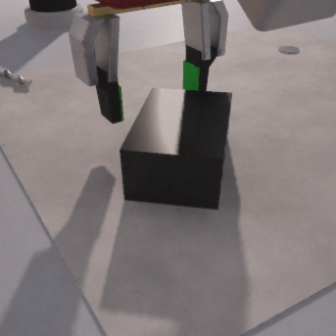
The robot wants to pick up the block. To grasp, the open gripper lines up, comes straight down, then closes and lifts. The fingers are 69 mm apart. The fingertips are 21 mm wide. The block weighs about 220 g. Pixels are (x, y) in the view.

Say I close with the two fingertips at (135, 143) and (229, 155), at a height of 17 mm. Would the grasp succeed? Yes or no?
Yes
